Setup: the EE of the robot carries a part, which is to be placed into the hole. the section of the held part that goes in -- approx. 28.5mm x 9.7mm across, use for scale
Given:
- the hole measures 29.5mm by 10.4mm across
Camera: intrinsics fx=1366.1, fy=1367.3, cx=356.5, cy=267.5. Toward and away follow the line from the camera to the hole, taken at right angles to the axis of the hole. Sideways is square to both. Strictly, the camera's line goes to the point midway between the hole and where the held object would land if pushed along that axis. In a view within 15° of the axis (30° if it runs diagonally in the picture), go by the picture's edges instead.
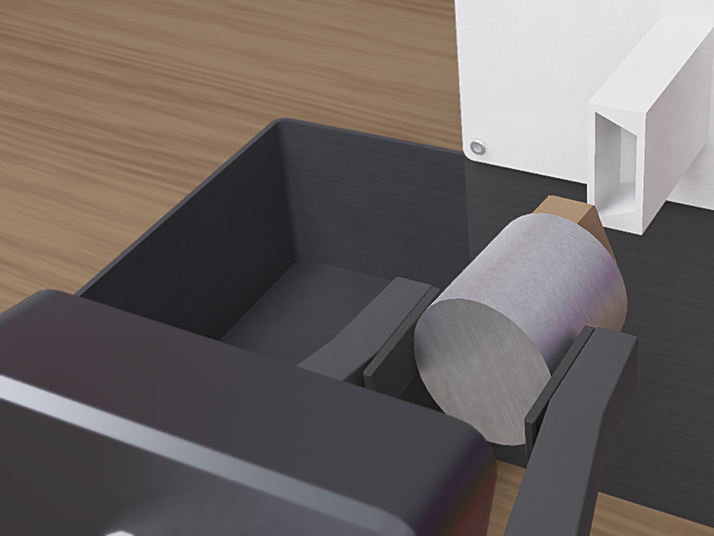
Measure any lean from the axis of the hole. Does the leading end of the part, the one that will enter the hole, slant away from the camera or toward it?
away

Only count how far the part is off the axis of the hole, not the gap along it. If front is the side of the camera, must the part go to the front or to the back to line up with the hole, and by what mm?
To the front, 2.9 mm.

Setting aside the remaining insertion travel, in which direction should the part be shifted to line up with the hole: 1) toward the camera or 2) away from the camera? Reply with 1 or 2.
1

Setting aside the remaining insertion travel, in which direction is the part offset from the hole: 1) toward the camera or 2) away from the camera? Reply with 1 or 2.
2

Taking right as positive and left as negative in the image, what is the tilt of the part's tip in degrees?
3°

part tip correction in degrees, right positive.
-3

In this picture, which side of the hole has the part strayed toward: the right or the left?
It has strayed toward the right.

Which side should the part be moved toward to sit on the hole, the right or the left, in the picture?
left

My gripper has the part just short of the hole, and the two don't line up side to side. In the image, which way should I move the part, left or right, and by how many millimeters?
Left, 6.1 mm

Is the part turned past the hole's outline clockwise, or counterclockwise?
counterclockwise
